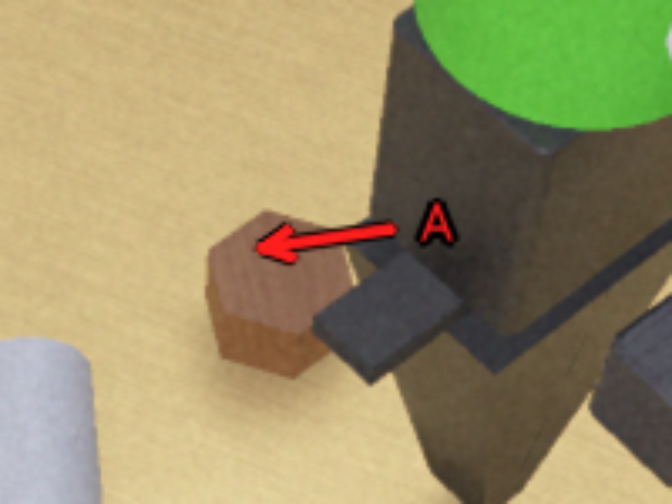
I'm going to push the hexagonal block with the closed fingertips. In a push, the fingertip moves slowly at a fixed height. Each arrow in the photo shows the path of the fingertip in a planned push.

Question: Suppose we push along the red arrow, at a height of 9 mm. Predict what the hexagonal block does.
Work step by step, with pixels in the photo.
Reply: The push goes from (391, 229) to (263, 247).
In the photo, it goes mostly left.
The center of mass is at (279, 294).
The push's line passes above the center of mass.
Pushing left, above the center of mass, turns it counterclockwise.
Answer: It slides, and turns counterclockwise by about 40° (seen from above).
